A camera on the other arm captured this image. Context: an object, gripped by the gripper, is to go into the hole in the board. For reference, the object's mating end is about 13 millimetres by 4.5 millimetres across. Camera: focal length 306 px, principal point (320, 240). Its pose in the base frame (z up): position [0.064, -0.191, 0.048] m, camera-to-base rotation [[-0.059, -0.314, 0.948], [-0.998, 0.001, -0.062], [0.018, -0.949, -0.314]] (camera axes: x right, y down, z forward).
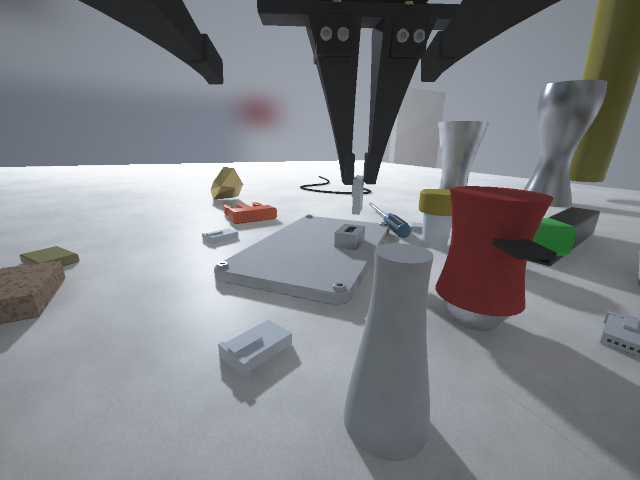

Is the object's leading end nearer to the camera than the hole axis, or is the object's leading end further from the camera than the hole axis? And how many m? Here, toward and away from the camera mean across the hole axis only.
Unclear from this view: probably between 0.0050 m nearer and 0.0060 m further. A closer look or another angle would help.
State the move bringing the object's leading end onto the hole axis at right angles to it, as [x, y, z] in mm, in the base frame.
[2.5, 3.2, 0.0]
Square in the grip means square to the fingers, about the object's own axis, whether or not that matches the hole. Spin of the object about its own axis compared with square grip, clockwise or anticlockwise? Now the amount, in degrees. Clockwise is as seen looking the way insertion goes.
19° clockwise
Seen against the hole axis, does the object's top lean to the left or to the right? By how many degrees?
0°
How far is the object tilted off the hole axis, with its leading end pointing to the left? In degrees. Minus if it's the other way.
0
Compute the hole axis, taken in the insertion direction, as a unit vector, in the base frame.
[0.00, 0.00, -1.00]
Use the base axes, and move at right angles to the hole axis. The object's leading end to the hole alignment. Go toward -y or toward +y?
+y
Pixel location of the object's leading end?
(357, 211)
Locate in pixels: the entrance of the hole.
(350, 229)
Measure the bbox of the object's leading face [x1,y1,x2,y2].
[351, 208, 362, 215]
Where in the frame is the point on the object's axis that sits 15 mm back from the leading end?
(358, 188)
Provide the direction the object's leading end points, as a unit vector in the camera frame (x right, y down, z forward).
[-0.01, 0.93, 0.37]
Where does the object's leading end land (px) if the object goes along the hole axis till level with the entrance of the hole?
(356, 230)
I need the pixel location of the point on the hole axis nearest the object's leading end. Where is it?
(351, 210)
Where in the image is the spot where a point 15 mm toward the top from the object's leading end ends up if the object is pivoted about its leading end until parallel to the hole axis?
(358, 188)
